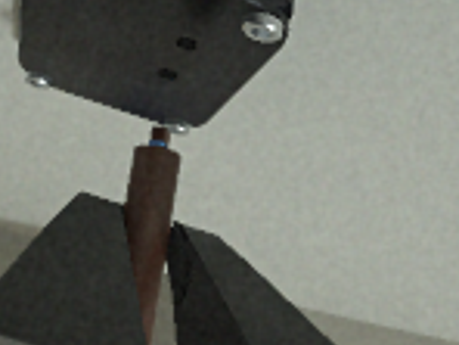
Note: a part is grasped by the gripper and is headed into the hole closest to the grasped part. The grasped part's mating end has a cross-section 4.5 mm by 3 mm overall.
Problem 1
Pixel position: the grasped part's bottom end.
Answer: [161, 129]
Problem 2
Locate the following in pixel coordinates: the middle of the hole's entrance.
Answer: [167, 74]
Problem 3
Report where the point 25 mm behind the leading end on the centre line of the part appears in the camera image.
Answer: [139, 261]
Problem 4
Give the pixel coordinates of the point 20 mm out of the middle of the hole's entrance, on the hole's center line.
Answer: [138, 169]
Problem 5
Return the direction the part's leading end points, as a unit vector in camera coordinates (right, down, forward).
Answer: [0.17, -0.94, 0.31]
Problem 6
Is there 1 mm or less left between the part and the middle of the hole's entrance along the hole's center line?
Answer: no
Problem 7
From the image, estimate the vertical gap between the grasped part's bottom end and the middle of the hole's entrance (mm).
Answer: 12.0 mm
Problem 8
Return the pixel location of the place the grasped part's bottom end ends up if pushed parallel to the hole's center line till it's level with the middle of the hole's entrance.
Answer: [178, 72]
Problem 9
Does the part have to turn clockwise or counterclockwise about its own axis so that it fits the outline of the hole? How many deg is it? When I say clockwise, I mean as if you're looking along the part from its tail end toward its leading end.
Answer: Hard to tell from this view: somewhere between 82 degrees clockwise and 22 degrees clockwise. A closer look or another angle would help.
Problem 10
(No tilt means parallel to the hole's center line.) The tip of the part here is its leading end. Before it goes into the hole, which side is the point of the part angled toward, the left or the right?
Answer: It's angled toward the left.
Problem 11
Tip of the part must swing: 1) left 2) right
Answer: 2
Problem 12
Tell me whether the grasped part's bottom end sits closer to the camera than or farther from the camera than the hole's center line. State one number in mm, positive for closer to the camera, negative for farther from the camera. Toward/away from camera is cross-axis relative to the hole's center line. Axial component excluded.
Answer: 2.8
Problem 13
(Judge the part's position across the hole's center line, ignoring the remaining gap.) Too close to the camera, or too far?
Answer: Too close.
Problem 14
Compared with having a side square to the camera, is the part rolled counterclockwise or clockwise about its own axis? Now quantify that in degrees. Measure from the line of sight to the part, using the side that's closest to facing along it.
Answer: Can't tell exactly from this view: somewhere between 19 degrees clockwise and 41 degrees counterclockwise. I'd look again from closer, or from another side.
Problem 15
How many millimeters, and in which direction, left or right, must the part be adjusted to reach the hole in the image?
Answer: 2.0 mm, left
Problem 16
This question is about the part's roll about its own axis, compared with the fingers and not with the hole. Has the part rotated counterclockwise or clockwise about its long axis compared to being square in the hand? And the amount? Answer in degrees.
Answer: Unclear from this view: somewhere between 8 degrees clockwise and 52 degrees counterclockwise. A closer look or another angle would help.
